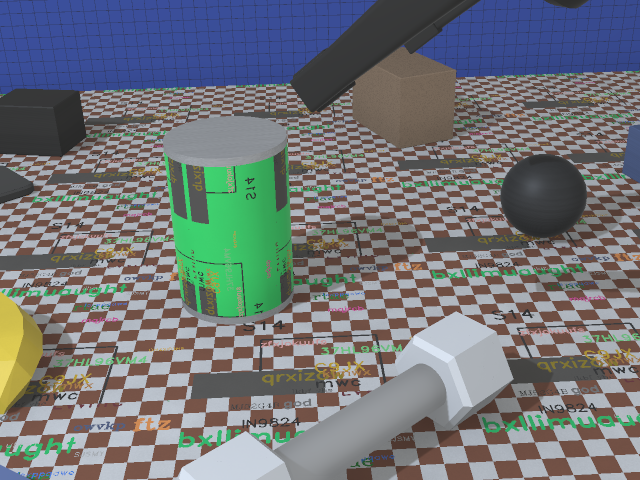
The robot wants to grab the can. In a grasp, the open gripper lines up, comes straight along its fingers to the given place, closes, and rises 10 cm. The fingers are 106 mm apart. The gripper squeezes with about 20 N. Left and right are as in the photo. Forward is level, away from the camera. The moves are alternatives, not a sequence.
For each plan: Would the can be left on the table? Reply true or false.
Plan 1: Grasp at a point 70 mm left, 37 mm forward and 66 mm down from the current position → false
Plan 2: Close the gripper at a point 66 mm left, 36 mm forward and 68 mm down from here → false
